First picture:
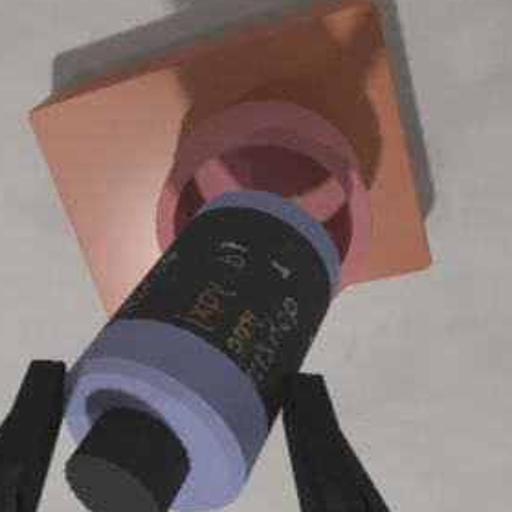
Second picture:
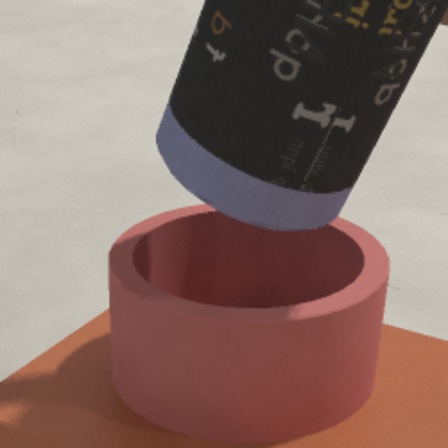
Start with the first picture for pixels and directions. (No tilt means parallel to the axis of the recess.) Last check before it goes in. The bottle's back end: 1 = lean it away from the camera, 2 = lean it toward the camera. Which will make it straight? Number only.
2
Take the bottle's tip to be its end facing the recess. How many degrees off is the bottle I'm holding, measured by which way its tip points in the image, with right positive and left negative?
17.8°
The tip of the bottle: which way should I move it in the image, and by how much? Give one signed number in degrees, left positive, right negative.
17.8°
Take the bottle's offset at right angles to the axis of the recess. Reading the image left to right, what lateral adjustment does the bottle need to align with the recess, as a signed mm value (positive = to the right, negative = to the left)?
-1.2 mm
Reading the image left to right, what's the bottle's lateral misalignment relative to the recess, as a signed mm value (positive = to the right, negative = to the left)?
+1.2 mm
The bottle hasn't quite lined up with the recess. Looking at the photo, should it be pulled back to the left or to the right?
It should be pulled back to the left.
